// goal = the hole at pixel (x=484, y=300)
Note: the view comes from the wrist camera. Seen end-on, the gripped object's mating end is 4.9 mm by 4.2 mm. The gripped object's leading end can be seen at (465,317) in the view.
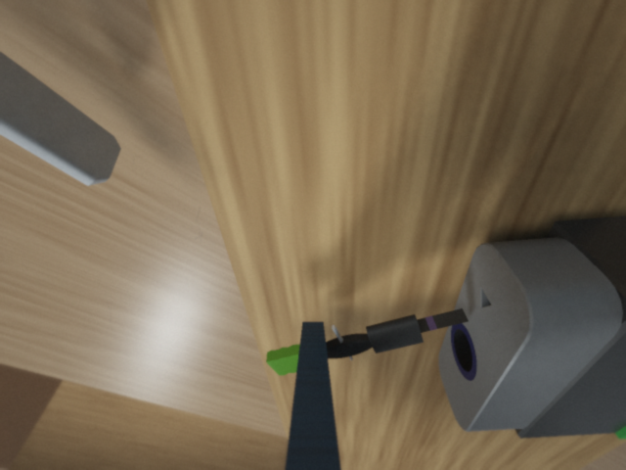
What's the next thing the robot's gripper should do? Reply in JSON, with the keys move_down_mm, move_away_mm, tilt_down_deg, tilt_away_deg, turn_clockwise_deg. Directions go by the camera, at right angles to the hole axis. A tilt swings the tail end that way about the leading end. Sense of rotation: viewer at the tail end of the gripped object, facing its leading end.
{"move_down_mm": -4.6, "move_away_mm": -10.0, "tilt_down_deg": -10, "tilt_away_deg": -13, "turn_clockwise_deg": 0}
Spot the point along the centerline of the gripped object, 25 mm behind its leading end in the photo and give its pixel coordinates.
(387,336)
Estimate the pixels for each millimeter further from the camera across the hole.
1.7
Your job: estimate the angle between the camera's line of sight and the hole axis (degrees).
64.1
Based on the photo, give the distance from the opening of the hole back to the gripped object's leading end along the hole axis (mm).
1.8
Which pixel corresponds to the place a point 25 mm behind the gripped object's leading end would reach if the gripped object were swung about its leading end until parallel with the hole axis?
(385,322)
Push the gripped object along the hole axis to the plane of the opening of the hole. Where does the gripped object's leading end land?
(471,316)
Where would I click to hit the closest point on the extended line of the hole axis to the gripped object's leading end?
(477,300)
